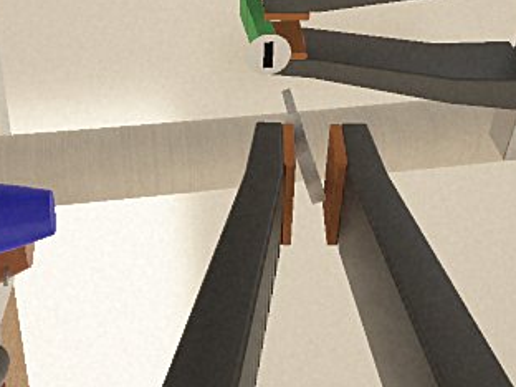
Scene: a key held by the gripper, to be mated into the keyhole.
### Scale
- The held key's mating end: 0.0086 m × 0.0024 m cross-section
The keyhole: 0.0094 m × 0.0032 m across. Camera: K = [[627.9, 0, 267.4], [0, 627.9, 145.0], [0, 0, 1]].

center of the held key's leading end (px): [288, 98]
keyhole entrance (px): [268, 54]
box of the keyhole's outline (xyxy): [263, 41, 273, 68]
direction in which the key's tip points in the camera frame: [-0.09, -0.48, 0.87]
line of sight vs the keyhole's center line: 32.0 degrees
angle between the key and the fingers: 9.5 degrees
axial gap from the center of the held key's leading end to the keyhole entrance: 27.0 mm
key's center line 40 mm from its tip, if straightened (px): [325, 193]
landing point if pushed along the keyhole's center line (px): [270, 51]
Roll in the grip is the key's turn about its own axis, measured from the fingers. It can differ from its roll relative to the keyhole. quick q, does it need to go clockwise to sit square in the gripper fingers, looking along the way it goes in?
yes
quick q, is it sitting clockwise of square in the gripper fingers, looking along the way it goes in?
no
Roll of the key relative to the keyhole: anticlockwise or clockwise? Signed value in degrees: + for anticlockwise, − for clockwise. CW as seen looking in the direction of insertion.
17.8
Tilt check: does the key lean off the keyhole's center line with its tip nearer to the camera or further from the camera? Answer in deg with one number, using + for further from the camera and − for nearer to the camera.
10.8
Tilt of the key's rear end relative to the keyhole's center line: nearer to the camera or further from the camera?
nearer
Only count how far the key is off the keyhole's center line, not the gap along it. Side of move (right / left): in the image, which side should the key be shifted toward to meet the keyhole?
Left
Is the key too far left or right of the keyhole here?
right
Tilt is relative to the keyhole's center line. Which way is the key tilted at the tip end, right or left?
Right
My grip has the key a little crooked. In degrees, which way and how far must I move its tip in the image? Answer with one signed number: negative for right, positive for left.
2.5°
